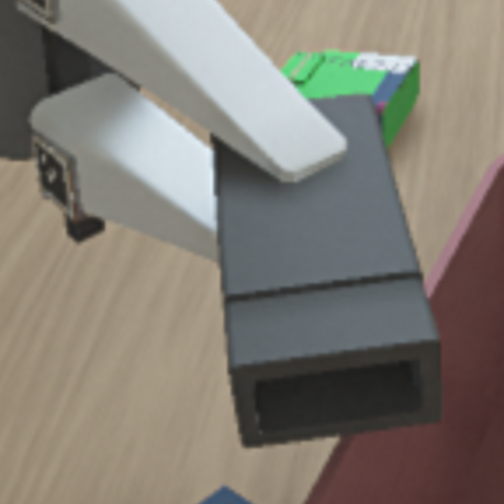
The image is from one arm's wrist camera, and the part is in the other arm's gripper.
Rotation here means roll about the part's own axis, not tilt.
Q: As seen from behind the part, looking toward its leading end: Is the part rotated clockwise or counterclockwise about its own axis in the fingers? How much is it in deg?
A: Clockwise, 5.7°
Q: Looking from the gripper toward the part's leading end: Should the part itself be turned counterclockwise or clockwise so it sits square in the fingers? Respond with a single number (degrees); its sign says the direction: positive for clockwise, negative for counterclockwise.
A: -5.7
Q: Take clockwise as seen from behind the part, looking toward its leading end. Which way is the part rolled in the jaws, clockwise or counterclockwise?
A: Clockwise
